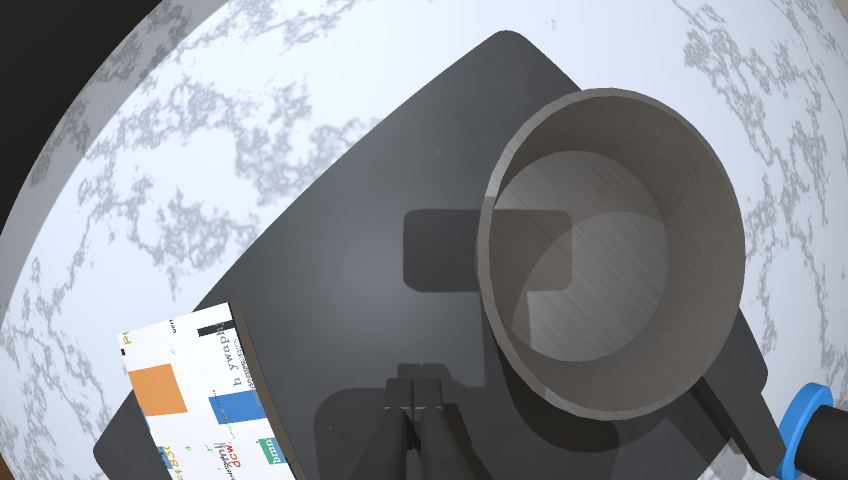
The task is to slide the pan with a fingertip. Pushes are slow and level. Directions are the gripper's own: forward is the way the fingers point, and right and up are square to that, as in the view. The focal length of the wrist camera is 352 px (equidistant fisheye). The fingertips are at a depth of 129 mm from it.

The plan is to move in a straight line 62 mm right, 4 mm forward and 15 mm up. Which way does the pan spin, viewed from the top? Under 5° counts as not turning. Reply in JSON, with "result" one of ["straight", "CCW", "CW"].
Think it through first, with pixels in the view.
The push goes from (413, 399) to (565, 353).
In the view, it goes mostly right.
The center of mass is at (620, 272).
The push's line passes below the center of mass.
Pushing right, below the center of mass, turns it counterclockwise.
Answer: {"result": "CCW"}
